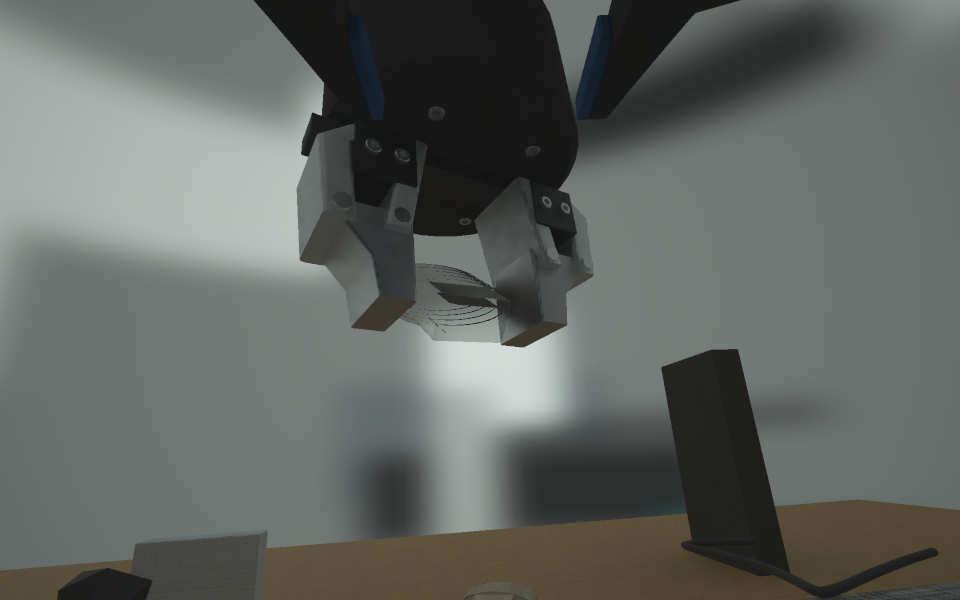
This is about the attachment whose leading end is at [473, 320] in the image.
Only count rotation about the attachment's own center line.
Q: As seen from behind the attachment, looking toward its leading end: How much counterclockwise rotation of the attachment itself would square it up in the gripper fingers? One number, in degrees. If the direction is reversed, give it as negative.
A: +5

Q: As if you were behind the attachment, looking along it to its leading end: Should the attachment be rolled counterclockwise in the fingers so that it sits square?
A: yes

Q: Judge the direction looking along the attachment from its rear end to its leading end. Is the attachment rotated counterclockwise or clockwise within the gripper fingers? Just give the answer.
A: clockwise
